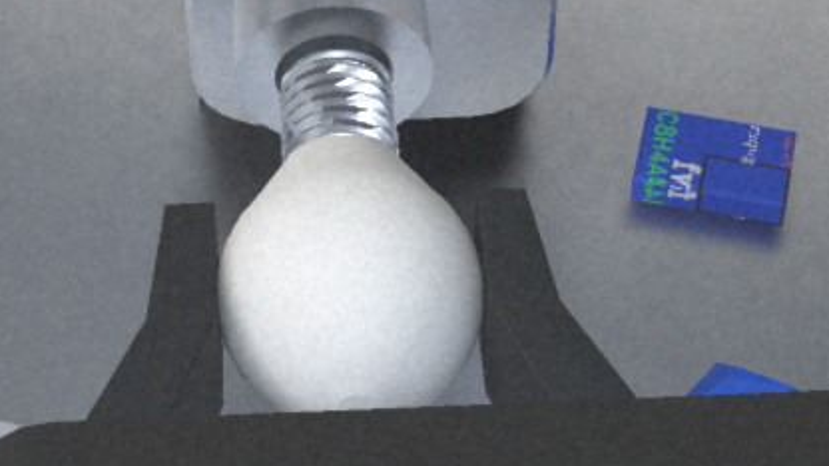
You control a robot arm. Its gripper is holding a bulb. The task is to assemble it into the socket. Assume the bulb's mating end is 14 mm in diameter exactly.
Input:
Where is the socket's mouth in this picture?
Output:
(334, 76)
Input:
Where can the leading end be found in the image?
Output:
(335, 85)
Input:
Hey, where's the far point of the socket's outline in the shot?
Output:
(336, 116)
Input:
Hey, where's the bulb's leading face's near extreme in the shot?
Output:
(333, 47)
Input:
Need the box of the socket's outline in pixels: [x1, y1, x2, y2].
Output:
[274, 35, 393, 116]
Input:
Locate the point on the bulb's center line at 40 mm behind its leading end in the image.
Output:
(354, 356)
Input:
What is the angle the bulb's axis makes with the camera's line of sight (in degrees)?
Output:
47.7°
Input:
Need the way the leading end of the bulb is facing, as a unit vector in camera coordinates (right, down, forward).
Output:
[-0.03, -0.70, 0.72]
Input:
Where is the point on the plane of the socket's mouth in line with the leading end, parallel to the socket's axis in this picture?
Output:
(335, 75)
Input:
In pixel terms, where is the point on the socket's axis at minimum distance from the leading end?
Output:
(334, 85)
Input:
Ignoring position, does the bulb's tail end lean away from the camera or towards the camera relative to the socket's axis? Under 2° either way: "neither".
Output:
neither
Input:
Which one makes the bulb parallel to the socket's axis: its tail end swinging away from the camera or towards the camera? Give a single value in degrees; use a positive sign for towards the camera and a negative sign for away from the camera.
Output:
0.3
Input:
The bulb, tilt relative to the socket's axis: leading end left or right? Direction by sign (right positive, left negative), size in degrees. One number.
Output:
0.0
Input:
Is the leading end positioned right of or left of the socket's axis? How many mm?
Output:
Right, 0.1 mm
